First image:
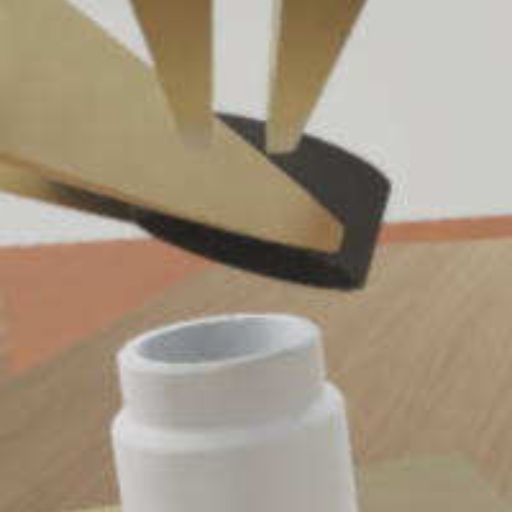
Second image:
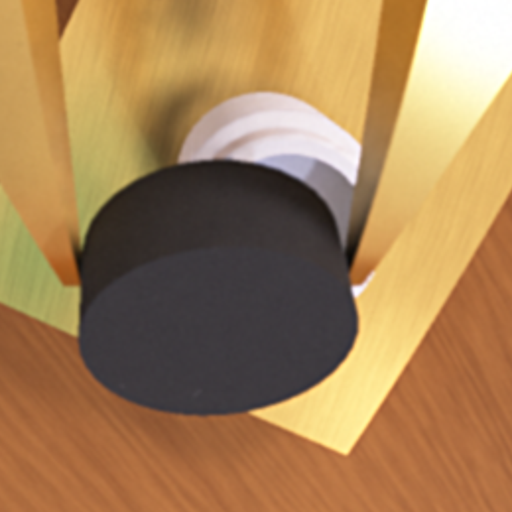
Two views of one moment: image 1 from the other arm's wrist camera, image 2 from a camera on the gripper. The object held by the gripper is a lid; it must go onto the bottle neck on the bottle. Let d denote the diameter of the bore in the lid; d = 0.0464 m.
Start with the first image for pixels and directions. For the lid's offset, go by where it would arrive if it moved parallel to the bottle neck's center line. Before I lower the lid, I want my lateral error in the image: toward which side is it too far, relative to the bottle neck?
The right.
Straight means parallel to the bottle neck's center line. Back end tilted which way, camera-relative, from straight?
Away from the camera.
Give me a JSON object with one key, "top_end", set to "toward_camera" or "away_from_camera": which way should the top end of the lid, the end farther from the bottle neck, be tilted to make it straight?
{"top_end": "toward_camera"}
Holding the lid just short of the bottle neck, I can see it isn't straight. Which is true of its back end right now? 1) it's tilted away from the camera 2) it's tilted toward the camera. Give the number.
1
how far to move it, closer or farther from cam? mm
farther, 16 mm
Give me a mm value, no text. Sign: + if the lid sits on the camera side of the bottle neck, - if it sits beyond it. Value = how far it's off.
16
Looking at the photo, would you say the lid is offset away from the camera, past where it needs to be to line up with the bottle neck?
No
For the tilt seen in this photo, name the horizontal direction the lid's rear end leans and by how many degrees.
Right, 24°
